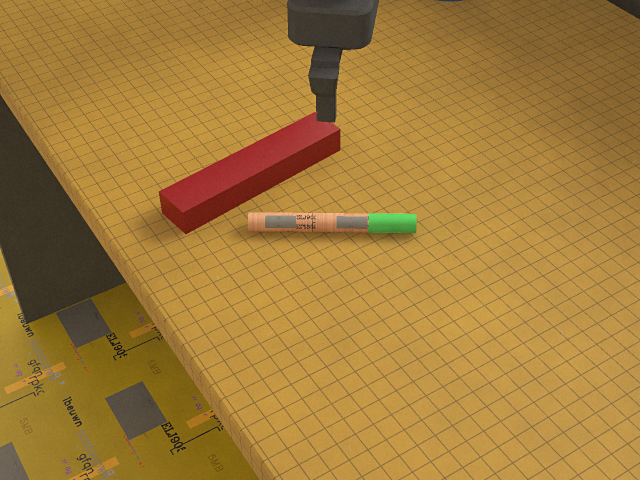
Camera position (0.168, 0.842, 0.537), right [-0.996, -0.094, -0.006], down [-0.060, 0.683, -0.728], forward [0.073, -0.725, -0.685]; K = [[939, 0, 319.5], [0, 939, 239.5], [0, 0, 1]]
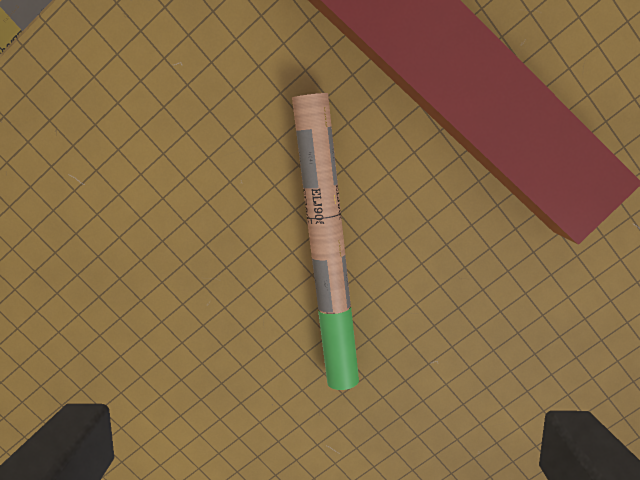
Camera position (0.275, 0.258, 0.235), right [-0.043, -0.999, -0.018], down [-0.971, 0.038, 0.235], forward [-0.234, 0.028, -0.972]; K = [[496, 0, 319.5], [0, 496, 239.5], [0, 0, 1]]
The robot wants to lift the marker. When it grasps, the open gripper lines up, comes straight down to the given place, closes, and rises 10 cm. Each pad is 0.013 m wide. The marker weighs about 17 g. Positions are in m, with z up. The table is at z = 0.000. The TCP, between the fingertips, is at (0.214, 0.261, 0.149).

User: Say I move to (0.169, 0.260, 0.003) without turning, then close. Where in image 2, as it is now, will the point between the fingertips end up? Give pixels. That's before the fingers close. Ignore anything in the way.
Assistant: (334, 335)

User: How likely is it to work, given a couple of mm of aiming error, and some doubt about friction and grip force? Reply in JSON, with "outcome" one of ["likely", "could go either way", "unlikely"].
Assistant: {"outcome": "likely"}

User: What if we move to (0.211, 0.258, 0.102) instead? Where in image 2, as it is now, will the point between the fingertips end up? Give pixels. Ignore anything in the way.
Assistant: (338, 346)

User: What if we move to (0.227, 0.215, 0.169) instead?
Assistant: (632, 434)

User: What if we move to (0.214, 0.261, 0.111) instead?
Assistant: (326, 349)

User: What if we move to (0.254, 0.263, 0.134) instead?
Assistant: (312, 223)

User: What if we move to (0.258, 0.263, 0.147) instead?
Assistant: (305, 218)

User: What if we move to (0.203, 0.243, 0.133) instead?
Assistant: (404, 434)

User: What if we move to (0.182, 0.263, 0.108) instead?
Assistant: (327, 447)
